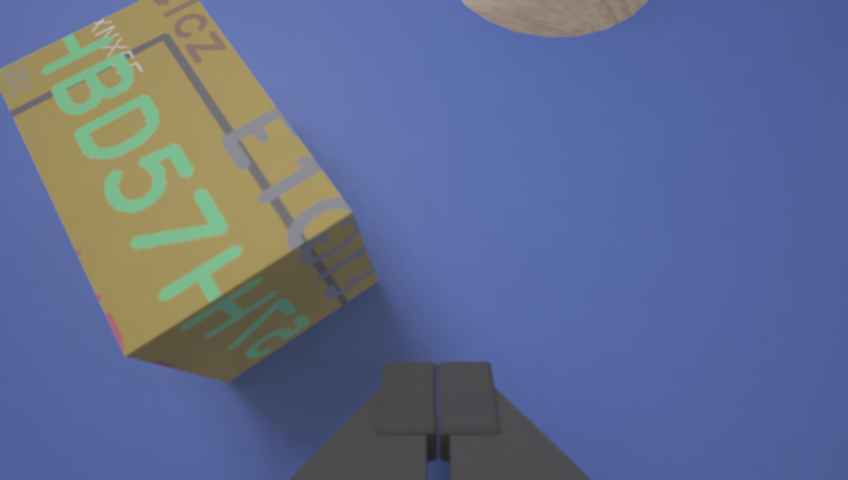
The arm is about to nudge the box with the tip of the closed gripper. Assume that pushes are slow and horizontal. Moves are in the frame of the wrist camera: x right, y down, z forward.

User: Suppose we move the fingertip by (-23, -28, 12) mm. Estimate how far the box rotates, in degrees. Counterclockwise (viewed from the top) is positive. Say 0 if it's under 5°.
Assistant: 8

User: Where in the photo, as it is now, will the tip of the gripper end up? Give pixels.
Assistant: (325, 227)

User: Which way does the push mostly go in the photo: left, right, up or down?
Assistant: up

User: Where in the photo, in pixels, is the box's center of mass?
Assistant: (206, 187)
